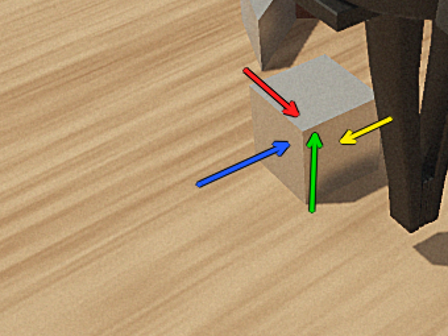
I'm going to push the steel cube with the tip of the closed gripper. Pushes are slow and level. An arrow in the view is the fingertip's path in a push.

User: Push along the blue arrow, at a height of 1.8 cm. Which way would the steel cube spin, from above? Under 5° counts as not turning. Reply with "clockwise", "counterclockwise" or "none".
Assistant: none

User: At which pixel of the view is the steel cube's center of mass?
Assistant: [315, 128]
